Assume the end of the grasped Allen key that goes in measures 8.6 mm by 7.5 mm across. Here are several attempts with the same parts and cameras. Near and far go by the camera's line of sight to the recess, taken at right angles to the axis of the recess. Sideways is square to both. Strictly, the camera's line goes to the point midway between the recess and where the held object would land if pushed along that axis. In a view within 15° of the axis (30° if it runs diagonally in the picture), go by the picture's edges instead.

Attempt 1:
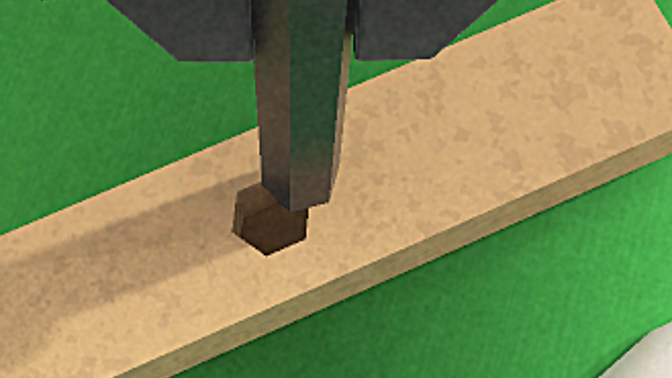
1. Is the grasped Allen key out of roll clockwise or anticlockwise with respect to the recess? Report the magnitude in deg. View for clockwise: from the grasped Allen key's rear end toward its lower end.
9° clockwise
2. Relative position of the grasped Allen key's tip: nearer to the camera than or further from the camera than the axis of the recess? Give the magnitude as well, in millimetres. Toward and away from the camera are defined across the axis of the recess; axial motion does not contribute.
3.0 mm further
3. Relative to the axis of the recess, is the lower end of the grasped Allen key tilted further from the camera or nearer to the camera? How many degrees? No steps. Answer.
3° nearer
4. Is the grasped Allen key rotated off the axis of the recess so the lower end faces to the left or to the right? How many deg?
1° left
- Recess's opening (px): (271, 215)

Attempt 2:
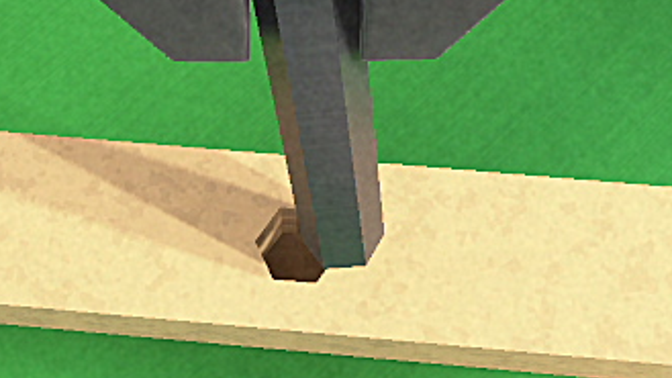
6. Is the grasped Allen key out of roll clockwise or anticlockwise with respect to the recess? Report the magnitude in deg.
8° anticlockwise
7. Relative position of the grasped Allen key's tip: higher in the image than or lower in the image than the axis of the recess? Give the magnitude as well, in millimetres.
0.7 mm lower
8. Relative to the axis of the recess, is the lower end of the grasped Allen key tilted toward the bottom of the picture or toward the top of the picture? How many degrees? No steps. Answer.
18° down
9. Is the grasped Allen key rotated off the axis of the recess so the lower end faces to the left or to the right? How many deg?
6° right
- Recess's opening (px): (298, 244)

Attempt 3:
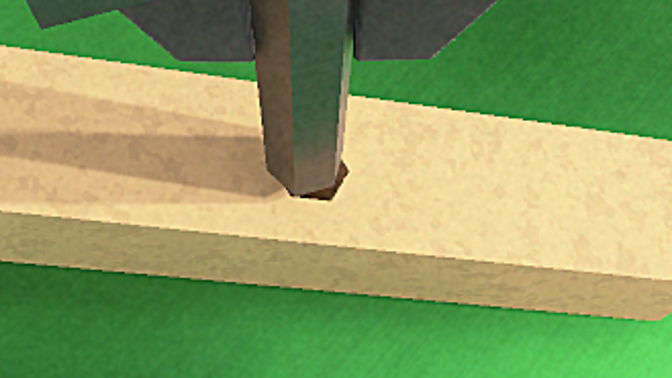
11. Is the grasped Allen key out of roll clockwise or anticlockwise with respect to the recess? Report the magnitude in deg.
16° anticlockwise
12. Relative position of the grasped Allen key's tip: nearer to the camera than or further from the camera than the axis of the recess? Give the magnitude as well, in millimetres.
1.7 mm nearer
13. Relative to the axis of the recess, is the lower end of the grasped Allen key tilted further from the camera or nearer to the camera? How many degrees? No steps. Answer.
18° further
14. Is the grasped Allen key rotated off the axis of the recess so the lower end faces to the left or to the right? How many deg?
10° right
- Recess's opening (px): (309, 166)

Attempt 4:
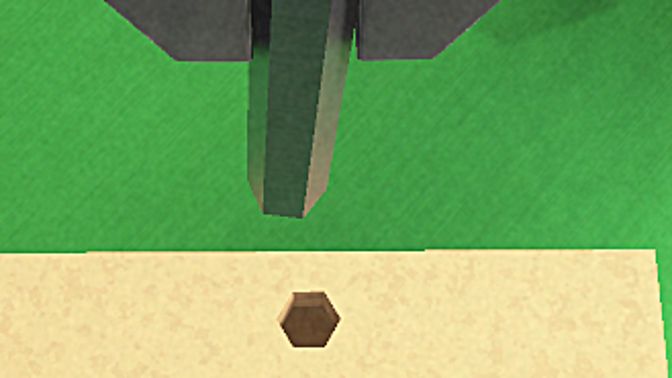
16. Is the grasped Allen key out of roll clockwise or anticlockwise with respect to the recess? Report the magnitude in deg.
7° clockwise
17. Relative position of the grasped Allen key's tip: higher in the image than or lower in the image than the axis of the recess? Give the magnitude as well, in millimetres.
5.5 mm higher
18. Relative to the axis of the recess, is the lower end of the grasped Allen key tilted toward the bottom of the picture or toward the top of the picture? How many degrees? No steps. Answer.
6° down
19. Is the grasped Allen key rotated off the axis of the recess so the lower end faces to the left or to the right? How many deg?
3° left
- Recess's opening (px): (308, 319)

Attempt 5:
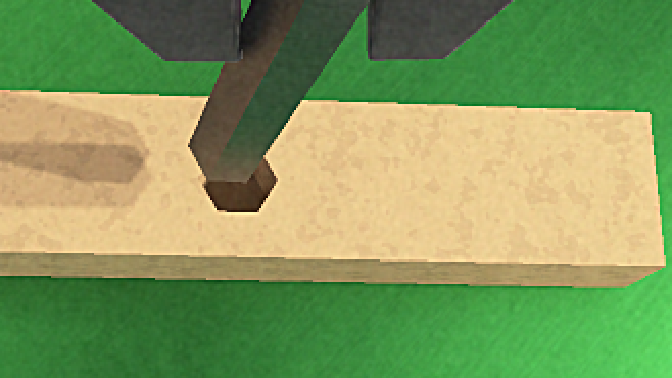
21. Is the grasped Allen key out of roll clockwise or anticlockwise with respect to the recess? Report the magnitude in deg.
0°
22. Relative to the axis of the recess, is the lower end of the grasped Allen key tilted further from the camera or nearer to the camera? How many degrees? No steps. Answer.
0°
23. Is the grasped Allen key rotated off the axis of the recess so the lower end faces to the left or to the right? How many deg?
7° left
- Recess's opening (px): (238, 178)

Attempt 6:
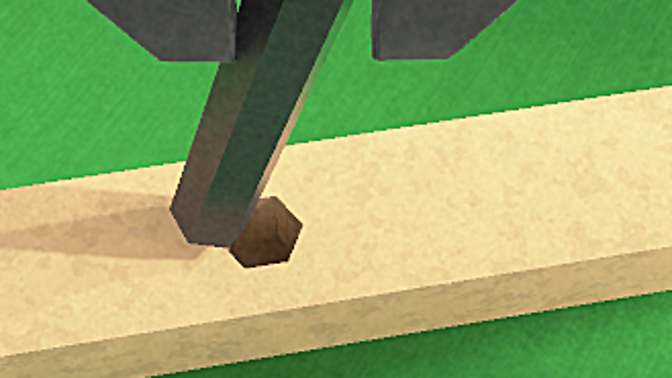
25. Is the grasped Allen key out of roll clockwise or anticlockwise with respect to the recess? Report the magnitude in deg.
10° clockwise
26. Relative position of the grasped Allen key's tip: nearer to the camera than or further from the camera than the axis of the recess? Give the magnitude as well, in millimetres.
1.0 mm further
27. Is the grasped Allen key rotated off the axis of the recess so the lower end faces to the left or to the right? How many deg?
16° left
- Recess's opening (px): (260, 231)
